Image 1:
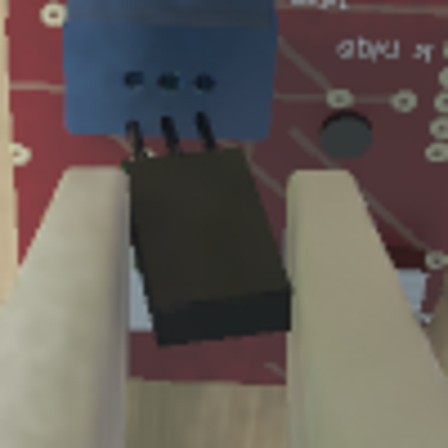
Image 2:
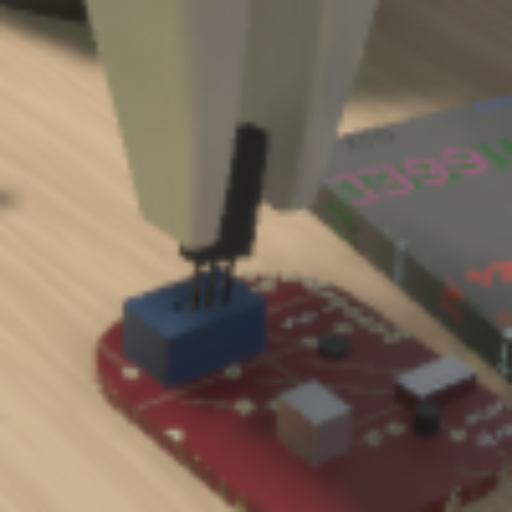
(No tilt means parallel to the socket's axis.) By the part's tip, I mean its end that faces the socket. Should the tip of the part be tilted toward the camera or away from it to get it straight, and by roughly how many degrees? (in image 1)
Toward the camera, 4°

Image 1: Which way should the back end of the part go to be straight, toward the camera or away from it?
Away from the camera, by 4°.

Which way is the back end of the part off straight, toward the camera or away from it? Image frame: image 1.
Toward the camera, by 4°.

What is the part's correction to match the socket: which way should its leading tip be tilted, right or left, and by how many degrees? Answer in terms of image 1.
Right, 11 degrees

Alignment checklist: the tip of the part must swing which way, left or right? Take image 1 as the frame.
right

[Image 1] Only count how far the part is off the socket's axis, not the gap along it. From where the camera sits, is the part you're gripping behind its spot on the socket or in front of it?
Behind
